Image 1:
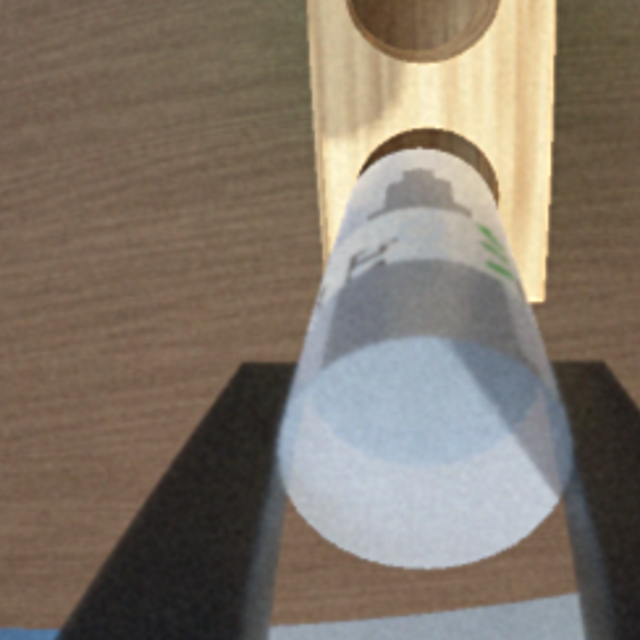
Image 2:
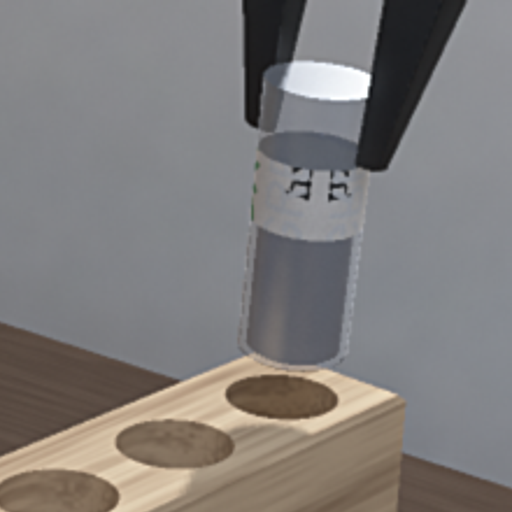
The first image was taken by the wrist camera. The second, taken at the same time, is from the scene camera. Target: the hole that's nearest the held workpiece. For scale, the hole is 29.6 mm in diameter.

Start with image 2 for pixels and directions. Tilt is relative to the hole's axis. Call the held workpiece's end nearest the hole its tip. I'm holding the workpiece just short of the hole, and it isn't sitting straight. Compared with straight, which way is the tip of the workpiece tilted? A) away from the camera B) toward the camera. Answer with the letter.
A

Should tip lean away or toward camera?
toward

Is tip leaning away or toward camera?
away

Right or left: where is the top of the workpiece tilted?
right

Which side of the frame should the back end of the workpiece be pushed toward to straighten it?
Left

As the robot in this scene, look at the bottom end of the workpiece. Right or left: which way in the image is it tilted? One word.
left

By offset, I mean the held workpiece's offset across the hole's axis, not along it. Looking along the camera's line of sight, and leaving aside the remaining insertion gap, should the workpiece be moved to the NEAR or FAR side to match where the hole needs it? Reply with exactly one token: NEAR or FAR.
FAR

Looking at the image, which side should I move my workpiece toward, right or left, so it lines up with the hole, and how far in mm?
Left, 2 mm

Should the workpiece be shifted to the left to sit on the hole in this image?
Yes
